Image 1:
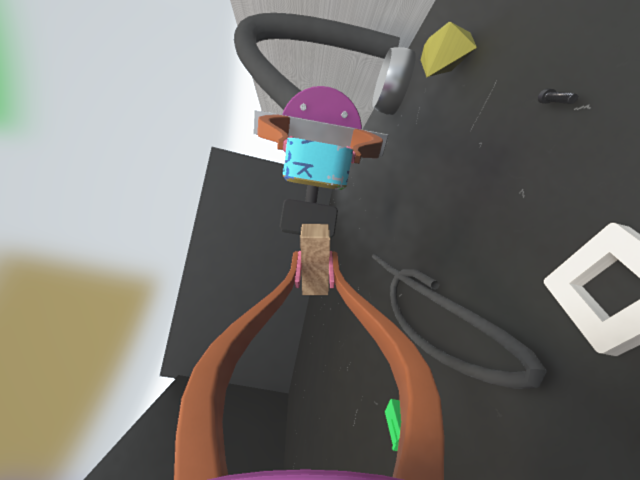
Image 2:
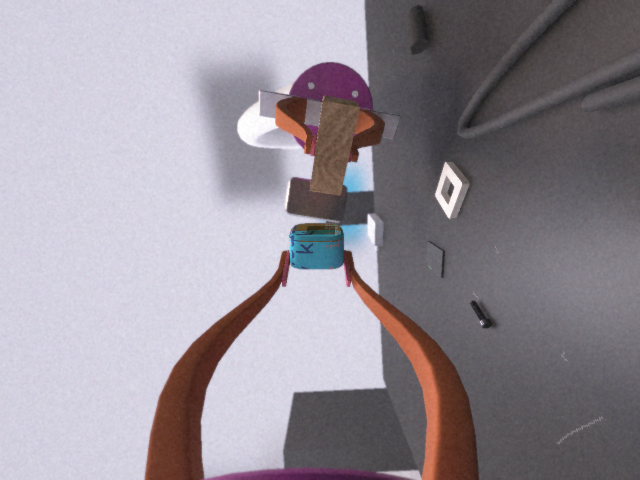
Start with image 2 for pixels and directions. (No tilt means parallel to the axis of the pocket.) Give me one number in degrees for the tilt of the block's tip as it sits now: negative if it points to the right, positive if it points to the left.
+9°

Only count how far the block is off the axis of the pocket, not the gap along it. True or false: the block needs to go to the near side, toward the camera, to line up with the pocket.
False

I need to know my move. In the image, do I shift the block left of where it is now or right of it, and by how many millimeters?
Left of it, 1.9 mm

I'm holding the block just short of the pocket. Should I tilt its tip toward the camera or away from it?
Toward the camera.

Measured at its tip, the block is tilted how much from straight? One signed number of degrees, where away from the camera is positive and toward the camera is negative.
+15°

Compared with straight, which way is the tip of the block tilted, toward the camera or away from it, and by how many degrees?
Away from the camera, 15°
